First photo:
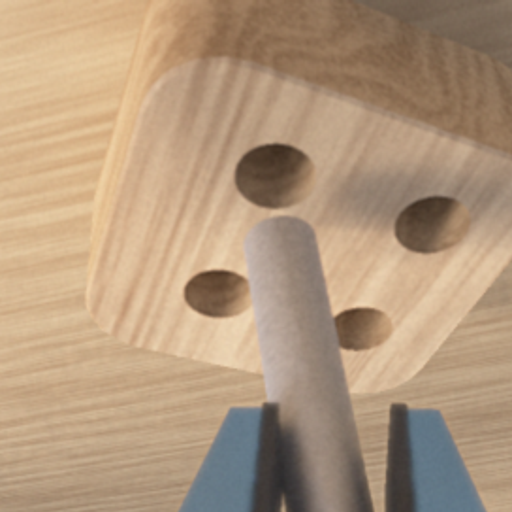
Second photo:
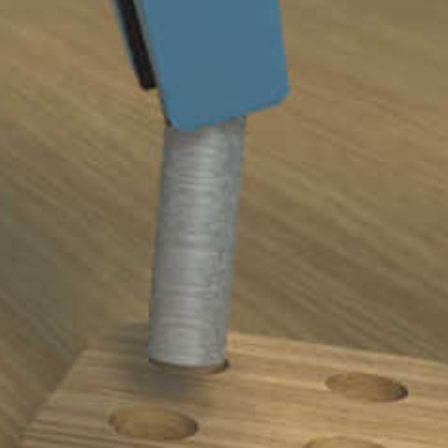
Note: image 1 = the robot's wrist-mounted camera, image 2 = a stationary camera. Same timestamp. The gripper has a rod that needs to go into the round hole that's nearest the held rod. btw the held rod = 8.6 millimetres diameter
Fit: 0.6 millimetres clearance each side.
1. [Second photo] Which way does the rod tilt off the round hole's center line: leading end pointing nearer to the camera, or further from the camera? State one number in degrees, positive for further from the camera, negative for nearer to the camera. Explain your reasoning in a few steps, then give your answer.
If it were straight, the rod would be seen about 70° from end-on
It's seen about 76° from end-on
Its rear end leans 76 - 70 = 6° further from the camera, so its leading end points nearer to the camera
So: -6

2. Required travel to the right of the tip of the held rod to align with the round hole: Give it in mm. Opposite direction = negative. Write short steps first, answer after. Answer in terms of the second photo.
Leading end at (184, 364), round hole at (153, 423)
Gap along the axis ≈ 6.8 mm
Pushed straight in, it lands at (178, 423)
Its miss has a component of 24.9 px to the right
Scale that way ≈ 9.17 px/mm
Offset = 24.9 / 9.17 = 2.7 mm
So: -2.7

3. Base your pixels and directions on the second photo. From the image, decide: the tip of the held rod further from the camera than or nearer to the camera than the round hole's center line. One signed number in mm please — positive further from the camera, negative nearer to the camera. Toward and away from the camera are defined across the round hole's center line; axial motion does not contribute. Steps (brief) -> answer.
The second photo: leading end at (184, 364), round hole at (153, 423)
The first photo: leading end at (278, 237), round hole at (275, 177)
Let g be the gap along the axis, d the offset away from the second photo's camera, and s the offset to the right in the second photo
s ≈ 2.7 mm
In the second photo it looks 6.6 mm out along the axis: 0.93 g + 0.37 d = 6.6
In the first photo it looks 0.1 mm across the axis (right is positive): 0.97 d - 0.25 s = 0.1
Solving: g = 6.8 mm, d = 0.8 mm
So: +0.8
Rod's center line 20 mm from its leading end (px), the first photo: (304, 373)
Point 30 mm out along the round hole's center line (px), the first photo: (284, 381)
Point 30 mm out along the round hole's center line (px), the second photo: (179, 158)
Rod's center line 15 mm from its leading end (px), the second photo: (196, 229)
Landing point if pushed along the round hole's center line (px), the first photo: (277, 196)
